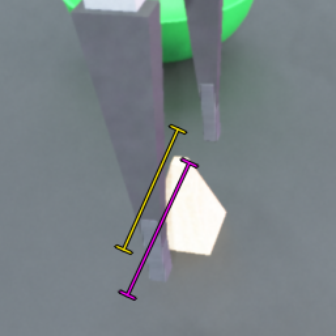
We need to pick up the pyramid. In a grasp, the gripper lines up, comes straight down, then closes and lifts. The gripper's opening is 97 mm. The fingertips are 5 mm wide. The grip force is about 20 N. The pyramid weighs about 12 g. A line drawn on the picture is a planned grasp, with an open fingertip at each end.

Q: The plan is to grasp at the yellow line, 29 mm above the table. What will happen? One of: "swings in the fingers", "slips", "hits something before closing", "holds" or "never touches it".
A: never touches it
